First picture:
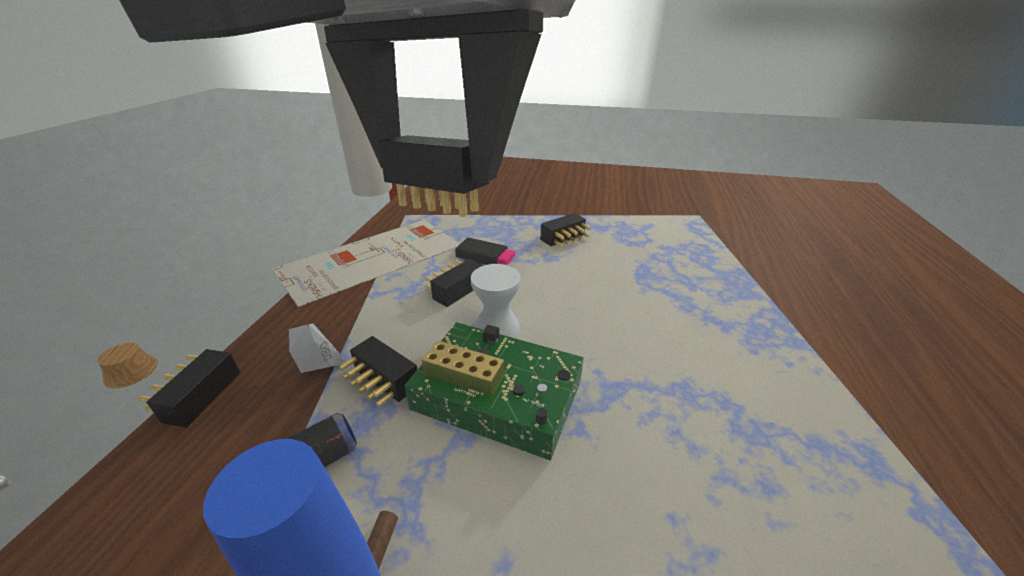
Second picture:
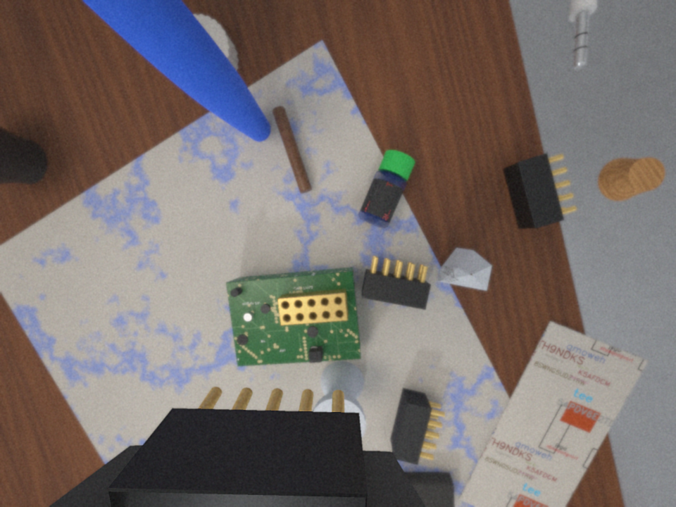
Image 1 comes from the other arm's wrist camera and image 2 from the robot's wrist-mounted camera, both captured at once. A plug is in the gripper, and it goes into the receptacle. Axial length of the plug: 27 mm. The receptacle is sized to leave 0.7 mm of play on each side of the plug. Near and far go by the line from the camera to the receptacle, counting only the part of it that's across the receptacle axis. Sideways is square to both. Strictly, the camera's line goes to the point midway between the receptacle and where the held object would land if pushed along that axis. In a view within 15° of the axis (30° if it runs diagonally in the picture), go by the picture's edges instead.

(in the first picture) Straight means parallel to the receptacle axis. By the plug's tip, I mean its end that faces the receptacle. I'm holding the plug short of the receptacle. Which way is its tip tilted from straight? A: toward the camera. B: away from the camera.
A
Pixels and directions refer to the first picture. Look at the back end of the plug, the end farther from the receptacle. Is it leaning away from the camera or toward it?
Away
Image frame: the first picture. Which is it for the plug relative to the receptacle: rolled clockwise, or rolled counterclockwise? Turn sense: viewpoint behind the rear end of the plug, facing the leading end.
Clockwise
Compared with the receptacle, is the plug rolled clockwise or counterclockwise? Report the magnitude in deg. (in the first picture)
8° clockwise
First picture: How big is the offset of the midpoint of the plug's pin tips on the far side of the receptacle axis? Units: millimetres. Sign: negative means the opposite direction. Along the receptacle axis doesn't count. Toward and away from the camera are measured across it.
3.3
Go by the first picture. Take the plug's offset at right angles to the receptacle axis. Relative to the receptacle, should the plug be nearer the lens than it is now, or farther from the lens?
Nearer
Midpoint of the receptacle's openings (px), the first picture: (462, 359)
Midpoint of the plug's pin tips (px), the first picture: (438, 207)
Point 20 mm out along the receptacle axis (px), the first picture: (460, 330)
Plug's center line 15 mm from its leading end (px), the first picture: (434, 171)
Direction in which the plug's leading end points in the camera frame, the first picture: [0.01, 0.89, 0.46]
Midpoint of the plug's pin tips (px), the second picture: (277, 406)
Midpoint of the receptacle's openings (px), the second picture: (312, 309)
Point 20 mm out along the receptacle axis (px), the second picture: (305, 321)
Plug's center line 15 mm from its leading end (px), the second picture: (261, 462)
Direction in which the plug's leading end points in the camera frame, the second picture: [0.00, -0.20, 0.98]
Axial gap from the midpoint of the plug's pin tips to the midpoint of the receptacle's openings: 85.8 mm
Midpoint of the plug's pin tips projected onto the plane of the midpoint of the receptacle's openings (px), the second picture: (321, 309)
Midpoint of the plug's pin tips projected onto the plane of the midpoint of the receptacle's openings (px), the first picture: (453, 356)
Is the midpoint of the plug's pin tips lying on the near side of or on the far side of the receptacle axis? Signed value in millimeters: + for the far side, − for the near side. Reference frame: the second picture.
-2.9
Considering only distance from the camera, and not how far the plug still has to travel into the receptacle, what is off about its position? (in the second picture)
It is too close to the camera
